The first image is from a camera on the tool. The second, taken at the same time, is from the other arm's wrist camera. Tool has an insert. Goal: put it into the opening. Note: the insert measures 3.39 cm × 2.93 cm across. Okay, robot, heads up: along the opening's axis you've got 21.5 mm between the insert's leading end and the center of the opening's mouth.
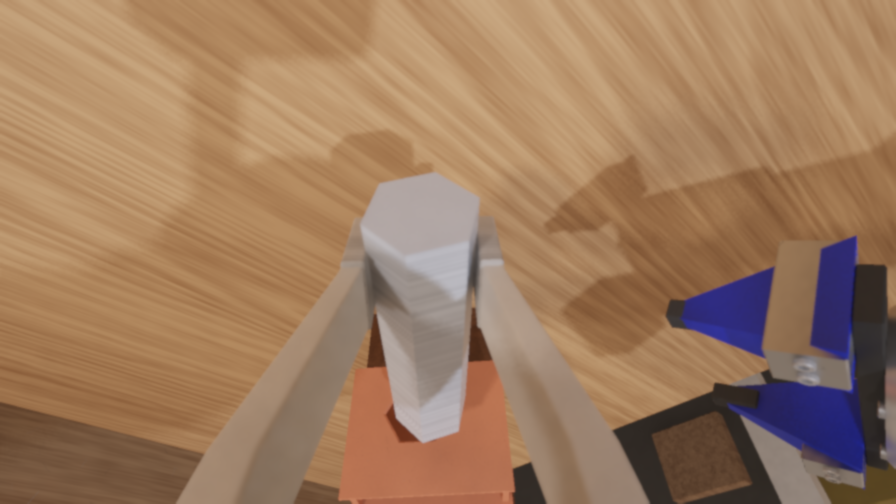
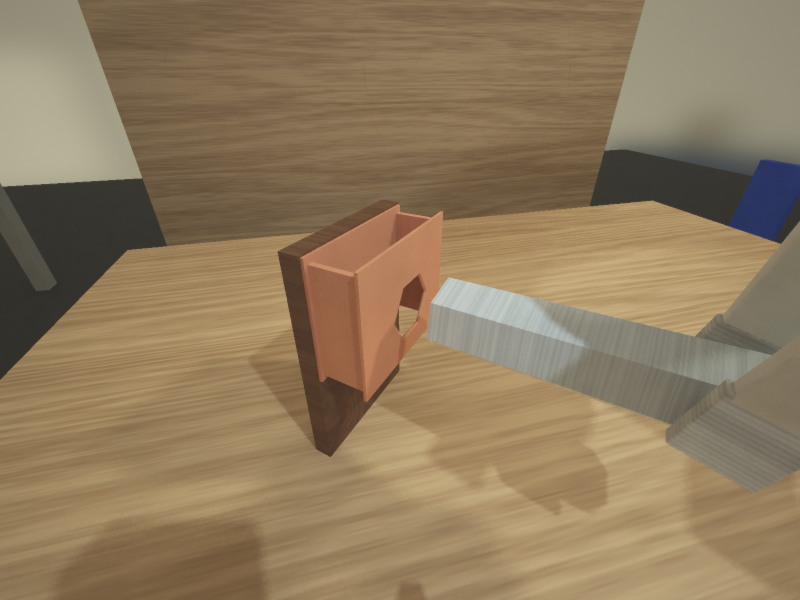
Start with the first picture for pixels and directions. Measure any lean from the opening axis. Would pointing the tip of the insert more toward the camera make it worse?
No
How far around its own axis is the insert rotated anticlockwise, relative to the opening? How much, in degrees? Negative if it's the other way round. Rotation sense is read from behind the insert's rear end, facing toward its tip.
+17
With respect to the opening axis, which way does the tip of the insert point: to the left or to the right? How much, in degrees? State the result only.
4° left
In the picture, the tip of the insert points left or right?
left
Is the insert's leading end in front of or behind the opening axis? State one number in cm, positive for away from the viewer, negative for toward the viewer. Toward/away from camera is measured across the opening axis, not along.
-1.1
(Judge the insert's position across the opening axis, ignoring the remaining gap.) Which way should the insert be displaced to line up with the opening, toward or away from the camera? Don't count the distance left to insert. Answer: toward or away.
away
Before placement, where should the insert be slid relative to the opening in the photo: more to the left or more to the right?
It should be slid more to the left.
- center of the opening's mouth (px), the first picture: (418, 411)
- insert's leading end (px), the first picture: (431, 407)
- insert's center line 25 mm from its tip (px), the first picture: (430, 383)
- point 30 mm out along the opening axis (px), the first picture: (410, 382)
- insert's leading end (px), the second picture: (444, 312)
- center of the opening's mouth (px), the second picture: (411, 306)
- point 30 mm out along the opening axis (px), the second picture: (466, 322)
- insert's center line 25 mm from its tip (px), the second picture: (496, 327)
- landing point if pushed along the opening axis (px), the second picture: (403, 300)
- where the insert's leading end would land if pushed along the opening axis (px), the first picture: (435, 427)
